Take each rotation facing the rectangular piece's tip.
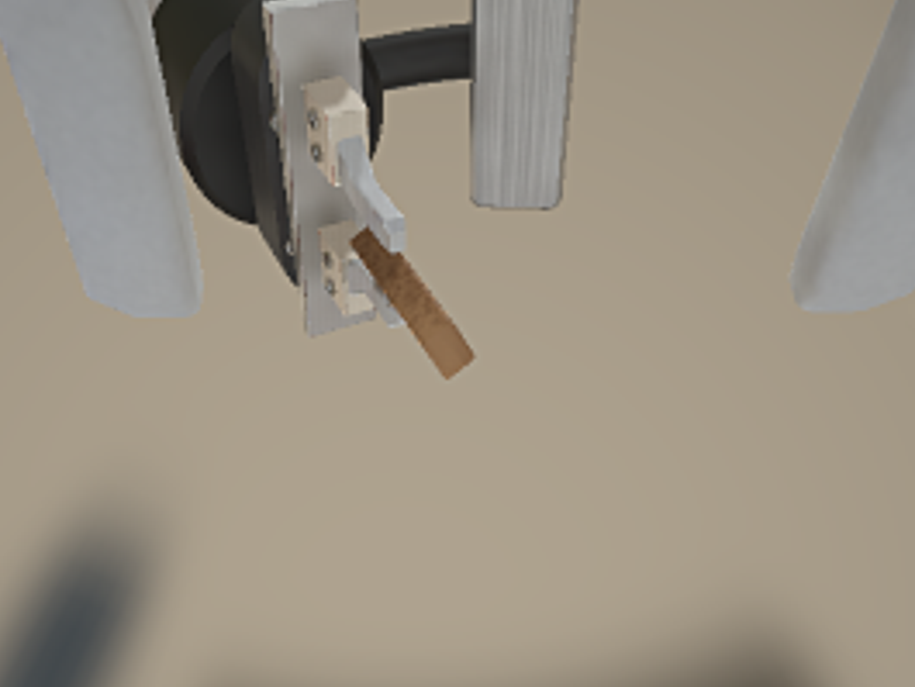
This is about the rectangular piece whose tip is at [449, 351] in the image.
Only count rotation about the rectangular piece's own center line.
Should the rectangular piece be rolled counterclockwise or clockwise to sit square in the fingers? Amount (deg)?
Clockwise, 27 degrees
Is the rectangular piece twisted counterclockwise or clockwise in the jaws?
Counterclockwise
